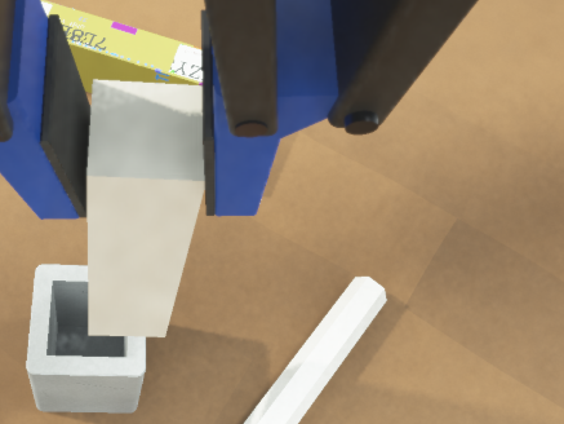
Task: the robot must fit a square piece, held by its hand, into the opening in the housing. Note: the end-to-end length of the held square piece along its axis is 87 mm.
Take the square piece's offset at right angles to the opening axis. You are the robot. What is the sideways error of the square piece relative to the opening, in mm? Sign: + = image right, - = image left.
+11.2 mm
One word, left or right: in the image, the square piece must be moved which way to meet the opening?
left
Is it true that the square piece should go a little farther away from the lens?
Yes
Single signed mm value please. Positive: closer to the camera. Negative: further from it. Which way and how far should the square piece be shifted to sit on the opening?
-1.5
